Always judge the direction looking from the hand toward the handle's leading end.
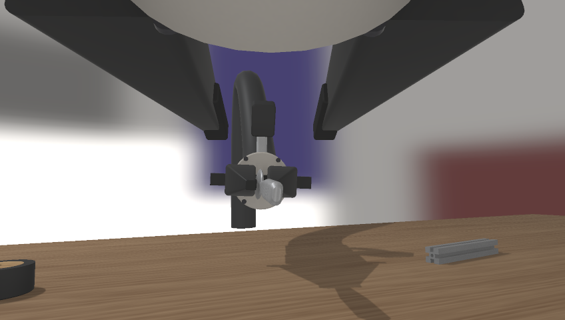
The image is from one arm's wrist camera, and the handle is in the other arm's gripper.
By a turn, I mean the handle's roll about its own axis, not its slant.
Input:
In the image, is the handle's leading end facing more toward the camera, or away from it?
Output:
Toward
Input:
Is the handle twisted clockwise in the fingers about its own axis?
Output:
No
